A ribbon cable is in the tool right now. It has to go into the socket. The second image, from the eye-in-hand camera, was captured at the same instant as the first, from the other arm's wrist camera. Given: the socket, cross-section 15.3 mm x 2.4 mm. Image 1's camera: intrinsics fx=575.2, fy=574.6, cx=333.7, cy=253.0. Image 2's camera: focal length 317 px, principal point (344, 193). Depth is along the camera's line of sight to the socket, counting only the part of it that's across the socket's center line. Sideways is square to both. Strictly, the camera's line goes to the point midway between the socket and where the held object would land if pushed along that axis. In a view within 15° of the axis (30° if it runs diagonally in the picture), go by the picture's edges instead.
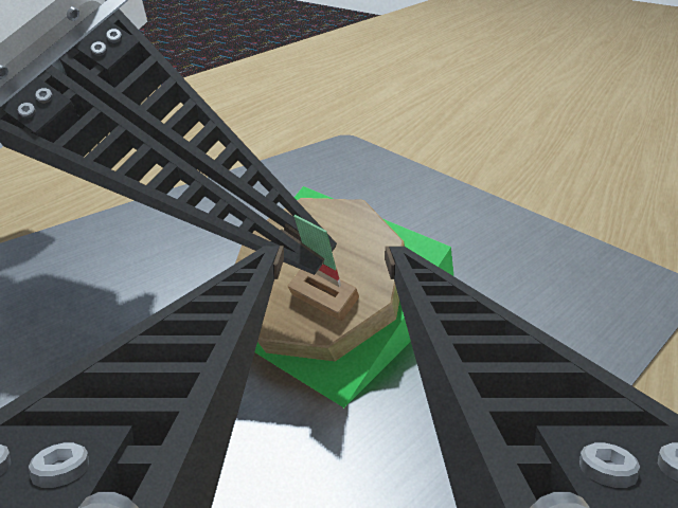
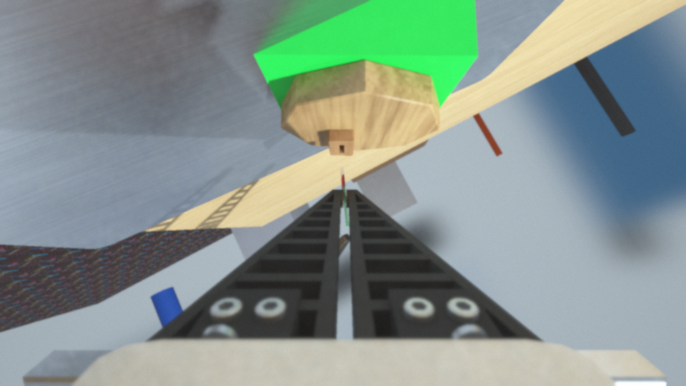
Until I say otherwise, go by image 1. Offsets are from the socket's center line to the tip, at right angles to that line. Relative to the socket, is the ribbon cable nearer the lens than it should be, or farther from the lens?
Nearer
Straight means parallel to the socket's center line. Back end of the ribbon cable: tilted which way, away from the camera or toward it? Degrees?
Away from the camera, 3°
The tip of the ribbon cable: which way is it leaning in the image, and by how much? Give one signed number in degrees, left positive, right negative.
5°
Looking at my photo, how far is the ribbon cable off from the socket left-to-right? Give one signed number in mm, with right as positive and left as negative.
+3 mm
